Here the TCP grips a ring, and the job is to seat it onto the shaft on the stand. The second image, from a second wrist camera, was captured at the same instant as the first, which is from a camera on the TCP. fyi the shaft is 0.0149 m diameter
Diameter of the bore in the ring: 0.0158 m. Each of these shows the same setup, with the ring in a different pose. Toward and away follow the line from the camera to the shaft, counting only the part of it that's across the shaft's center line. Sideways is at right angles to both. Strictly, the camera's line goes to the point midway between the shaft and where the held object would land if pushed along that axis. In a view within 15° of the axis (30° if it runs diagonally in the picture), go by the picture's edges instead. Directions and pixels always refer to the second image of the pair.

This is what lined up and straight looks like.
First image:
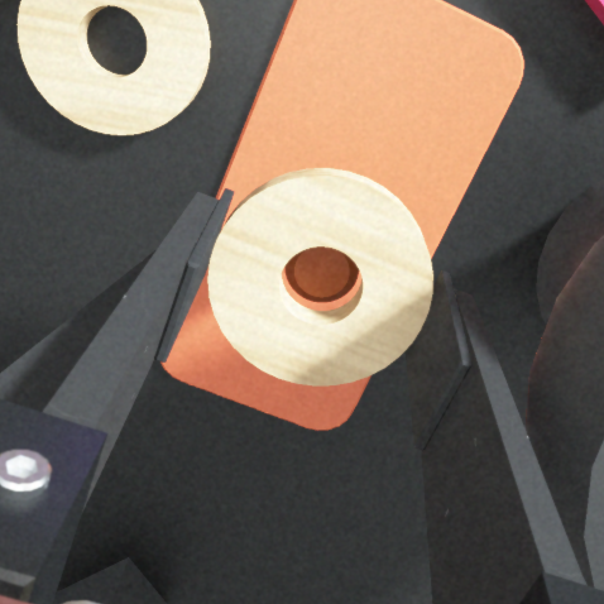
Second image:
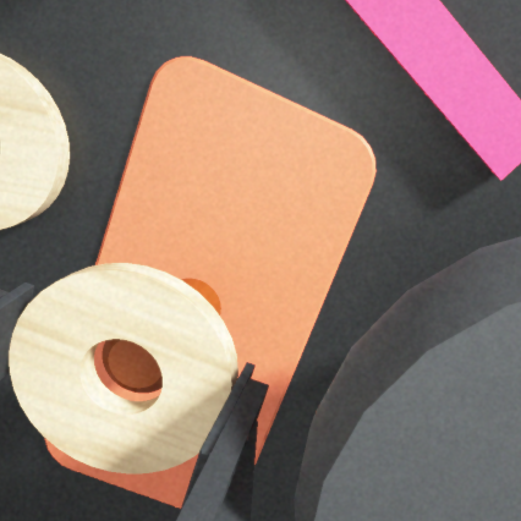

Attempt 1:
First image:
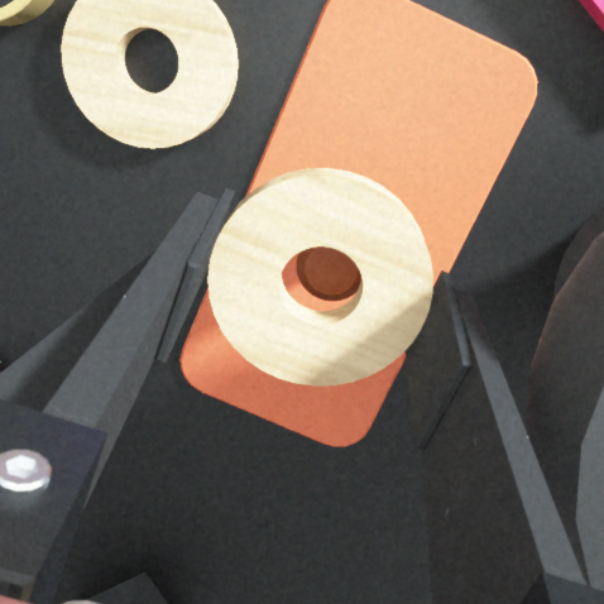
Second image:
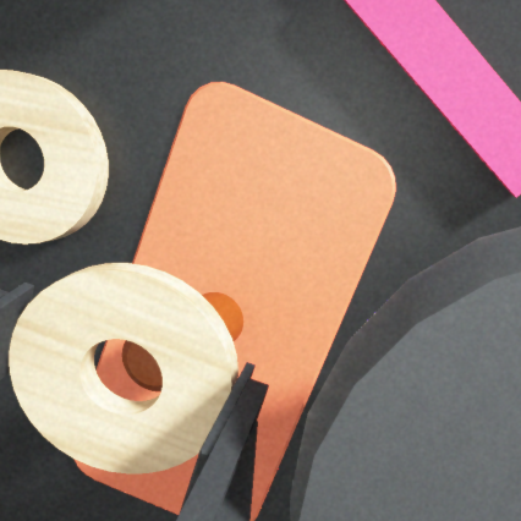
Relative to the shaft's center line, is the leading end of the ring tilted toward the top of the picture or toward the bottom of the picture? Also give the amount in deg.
4.9 degrees up

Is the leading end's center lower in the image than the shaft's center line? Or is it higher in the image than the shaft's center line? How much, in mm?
0.7 mm higher

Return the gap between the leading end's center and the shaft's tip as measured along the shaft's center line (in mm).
6.1

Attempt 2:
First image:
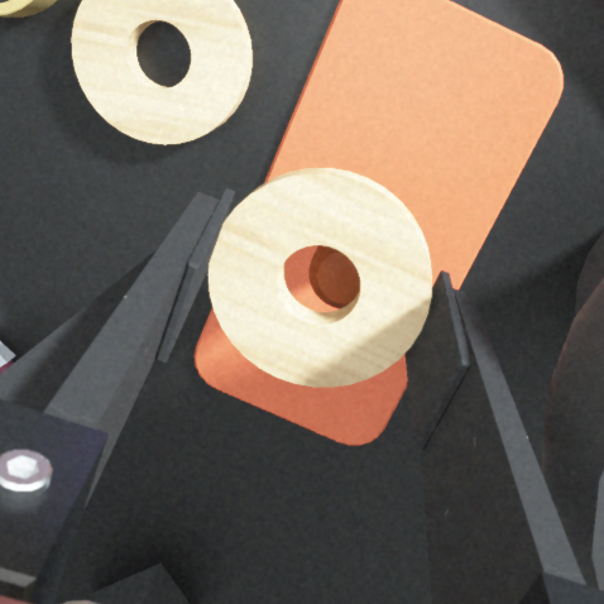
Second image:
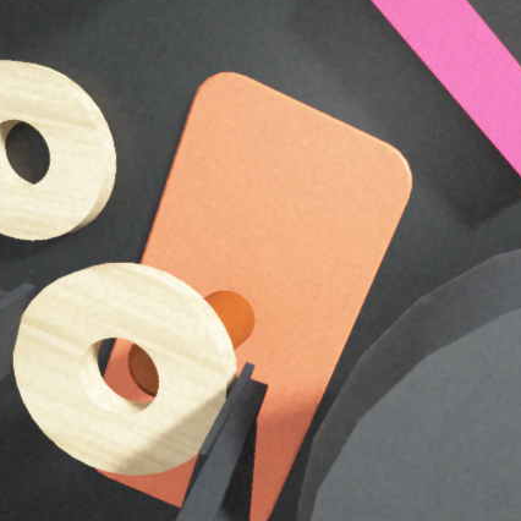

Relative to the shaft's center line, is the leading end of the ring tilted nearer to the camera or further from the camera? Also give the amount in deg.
0.0 degrees

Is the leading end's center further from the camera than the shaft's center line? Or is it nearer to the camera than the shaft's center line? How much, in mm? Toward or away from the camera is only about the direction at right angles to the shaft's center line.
2.7 mm further

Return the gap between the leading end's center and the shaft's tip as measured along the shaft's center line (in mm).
1.6

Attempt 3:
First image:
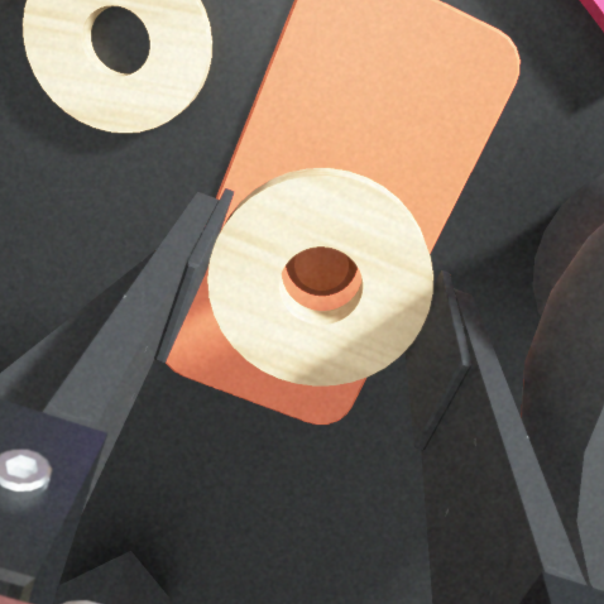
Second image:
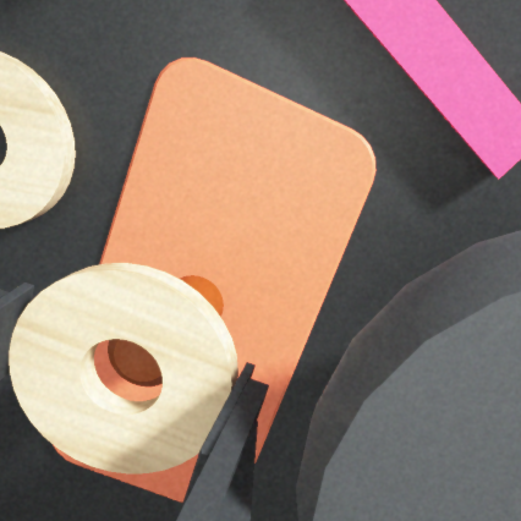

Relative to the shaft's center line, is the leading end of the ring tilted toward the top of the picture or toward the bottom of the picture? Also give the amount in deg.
0.2 degrees up

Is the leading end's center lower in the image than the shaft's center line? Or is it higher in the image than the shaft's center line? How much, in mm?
0.1 mm lower

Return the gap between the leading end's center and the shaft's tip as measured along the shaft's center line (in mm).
4.6

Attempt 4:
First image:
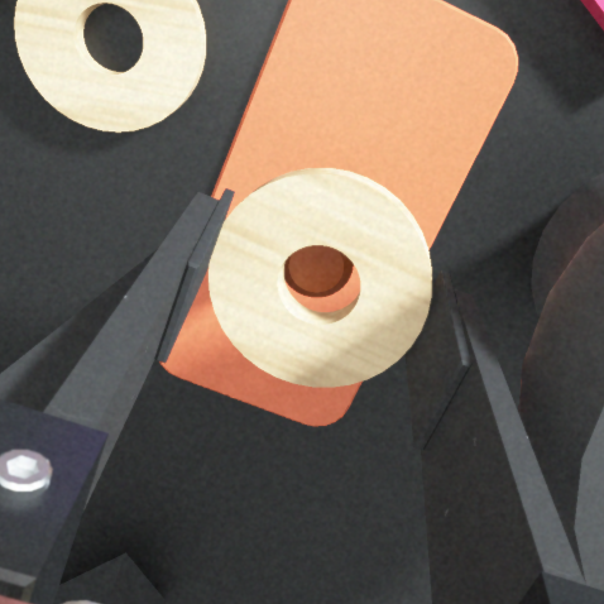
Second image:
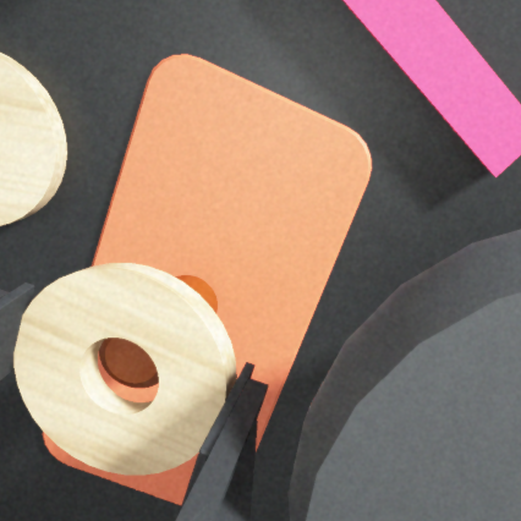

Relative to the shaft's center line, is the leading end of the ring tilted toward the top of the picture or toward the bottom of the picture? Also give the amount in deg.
2.7 degrees down

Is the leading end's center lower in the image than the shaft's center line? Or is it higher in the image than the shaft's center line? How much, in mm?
0.7 mm lower

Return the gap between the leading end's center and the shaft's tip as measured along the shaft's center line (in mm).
2.5

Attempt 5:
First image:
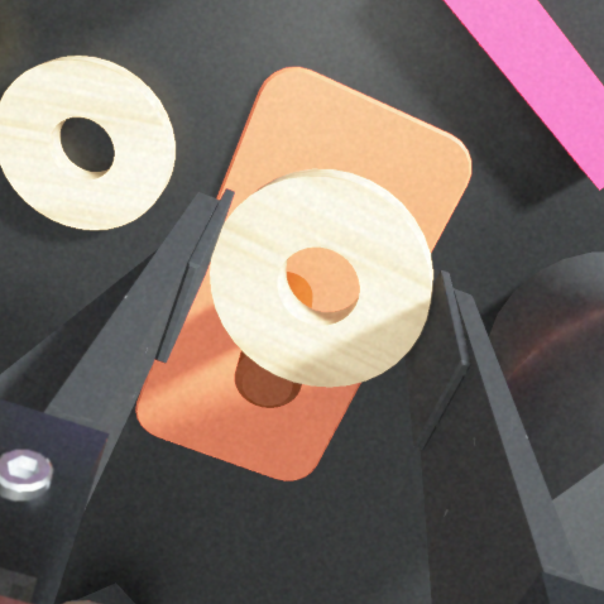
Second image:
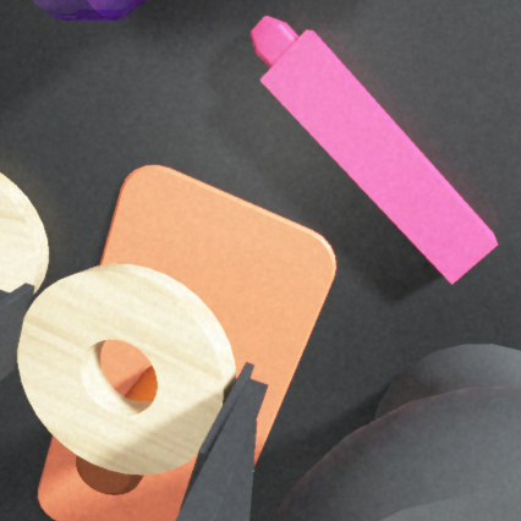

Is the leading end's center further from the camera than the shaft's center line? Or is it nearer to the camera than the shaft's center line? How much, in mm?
30.1 mm nearer

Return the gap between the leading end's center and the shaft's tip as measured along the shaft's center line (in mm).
4.2
